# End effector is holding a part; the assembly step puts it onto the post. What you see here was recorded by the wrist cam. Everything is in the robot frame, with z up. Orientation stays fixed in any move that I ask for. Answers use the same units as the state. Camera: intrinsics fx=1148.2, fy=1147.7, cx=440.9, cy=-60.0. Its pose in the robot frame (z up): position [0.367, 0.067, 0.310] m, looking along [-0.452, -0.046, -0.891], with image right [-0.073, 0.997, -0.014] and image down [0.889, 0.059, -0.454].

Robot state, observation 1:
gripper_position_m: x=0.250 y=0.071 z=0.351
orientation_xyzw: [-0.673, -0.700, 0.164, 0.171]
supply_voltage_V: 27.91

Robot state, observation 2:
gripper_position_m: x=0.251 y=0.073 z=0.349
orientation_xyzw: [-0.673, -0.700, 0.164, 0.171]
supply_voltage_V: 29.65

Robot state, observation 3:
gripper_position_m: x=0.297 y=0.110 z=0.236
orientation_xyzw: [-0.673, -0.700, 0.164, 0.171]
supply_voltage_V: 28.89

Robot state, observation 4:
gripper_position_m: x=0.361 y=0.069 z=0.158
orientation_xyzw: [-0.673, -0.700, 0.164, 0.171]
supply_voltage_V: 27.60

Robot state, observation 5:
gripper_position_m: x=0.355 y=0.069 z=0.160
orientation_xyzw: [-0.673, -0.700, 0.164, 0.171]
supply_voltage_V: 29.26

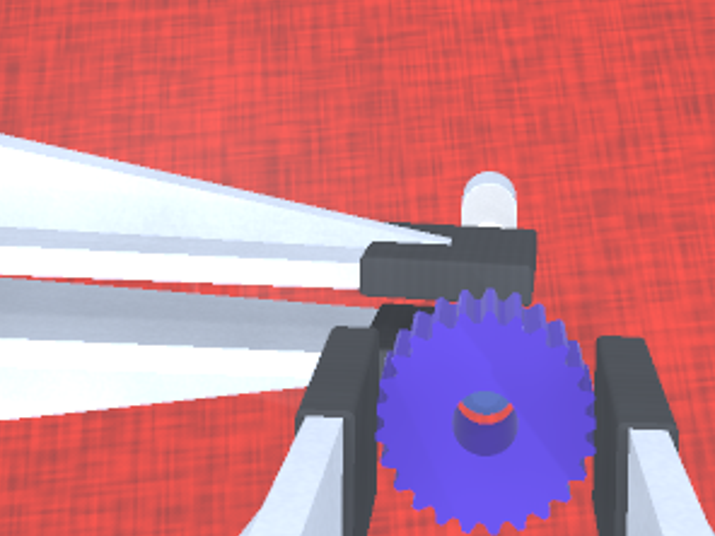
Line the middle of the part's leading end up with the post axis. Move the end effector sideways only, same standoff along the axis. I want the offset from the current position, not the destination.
x=0.000 y=0.000 z=0.000

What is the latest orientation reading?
[-0.673, -0.700, 0.164, 0.171]

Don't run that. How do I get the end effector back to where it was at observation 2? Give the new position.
x=0.251 y=0.073 z=0.349
